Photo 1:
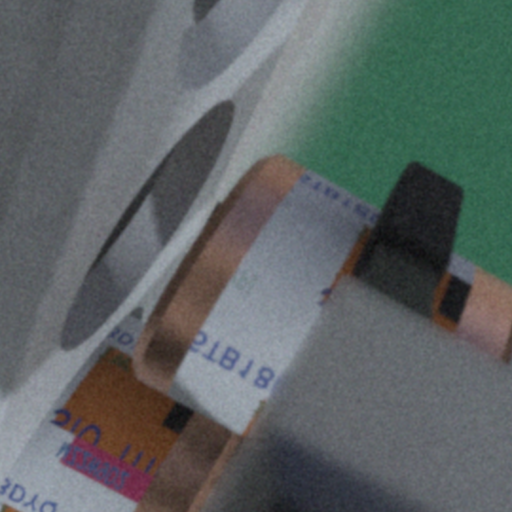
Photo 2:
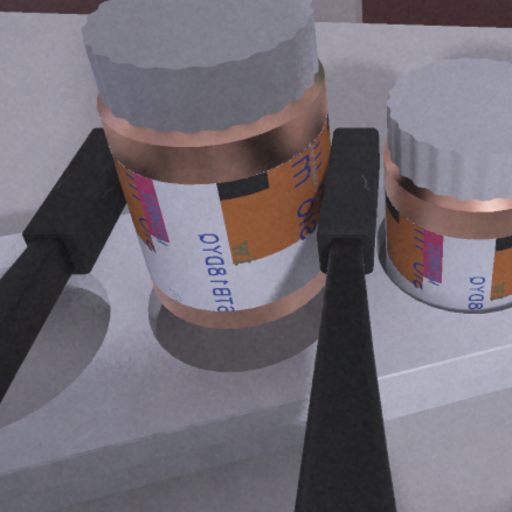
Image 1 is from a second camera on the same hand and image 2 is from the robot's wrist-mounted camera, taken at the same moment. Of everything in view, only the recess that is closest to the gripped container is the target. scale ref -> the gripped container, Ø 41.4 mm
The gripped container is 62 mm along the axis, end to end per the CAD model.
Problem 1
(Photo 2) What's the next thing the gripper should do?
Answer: It's lined up and straight, so push it straight in.
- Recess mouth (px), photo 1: (155, 220)
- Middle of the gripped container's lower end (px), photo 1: (203, 255)
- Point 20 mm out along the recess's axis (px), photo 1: (262, 280)
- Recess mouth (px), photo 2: (250, 286)
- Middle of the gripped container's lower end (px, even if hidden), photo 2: (248, 260)
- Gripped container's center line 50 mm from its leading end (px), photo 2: (212, 71)
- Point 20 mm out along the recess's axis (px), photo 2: (238, 225)
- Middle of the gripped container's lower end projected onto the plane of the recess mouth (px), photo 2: (254, 289)
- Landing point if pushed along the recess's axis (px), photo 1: (151, 227)

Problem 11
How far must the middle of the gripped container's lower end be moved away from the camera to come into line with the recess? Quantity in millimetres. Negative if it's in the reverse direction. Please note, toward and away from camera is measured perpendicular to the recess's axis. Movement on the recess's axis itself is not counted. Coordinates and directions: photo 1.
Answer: 0.1

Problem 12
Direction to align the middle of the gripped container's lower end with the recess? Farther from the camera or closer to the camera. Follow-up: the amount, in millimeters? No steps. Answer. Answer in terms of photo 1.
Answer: Farther, 0.1 mm
